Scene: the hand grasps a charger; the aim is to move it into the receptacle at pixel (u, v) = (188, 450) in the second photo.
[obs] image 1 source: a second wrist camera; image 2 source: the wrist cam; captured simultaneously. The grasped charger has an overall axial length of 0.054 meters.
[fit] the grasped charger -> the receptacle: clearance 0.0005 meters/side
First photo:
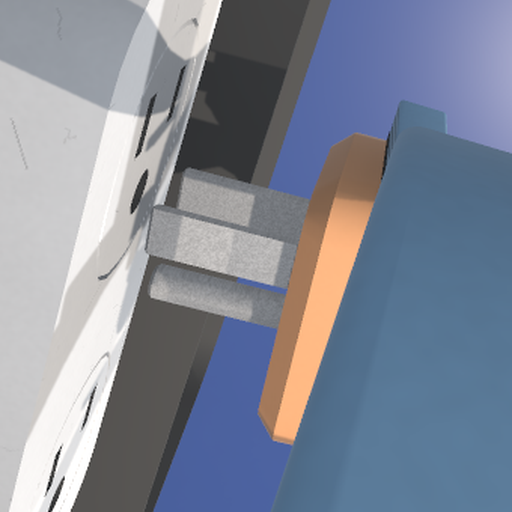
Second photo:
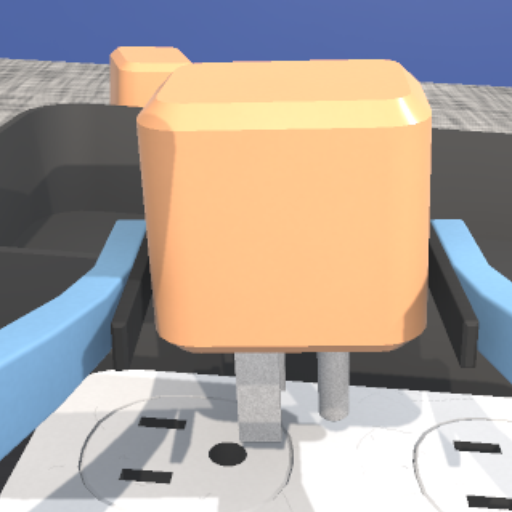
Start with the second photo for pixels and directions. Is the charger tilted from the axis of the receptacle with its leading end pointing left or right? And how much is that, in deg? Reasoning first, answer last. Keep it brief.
Leading end at [296, 414]
50 mm back along its center line: [286, 108]
If it were straight, that would be at [320, 105]
The difference has a component of 34.5 px left
At about 7.18 px/mm, that's 34.5 / 7.18 = 4.8 mm
Its tail end leans asin(4.8 / 50) = 6° that way, so its leading end points right
Answer: right, 6°

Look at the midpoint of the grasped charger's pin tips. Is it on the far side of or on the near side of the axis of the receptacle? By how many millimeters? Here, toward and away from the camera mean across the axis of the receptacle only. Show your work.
The second photo: leading end at [296, 414], receptacle at [188, 450]
The first photo: leading end at [159, 241], receptacle at [151, 148]
Let g be the gap along the axis, d the offset away from the second photo's camera, and s the offset to the right in the second photo
s ≈ 16.2 mm
In the second photo it looks 5.4 mm out along the axis: 0.81 g + 0.59 d - 0.04 s = 5.4
In the first photo it looks 4.9 mm out along the axis: 0.99 g + 0.14 d + 0.08 s = 4.9
Solving: g = 2.7 mm, d = 6.5 mm
Answer: far side, 6.5 mm

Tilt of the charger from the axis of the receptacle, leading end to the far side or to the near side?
far side
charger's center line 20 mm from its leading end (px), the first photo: [307, 279]
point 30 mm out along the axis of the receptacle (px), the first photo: [392, 228]
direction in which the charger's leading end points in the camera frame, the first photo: [-0.96, -0.26, -0.08]
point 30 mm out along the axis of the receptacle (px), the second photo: [195, 267]
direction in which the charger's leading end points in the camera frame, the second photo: [0.03, 0.95, 0.32]
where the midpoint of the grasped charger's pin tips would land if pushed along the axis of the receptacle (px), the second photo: [295, 429]
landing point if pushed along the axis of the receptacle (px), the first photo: [138, 235]
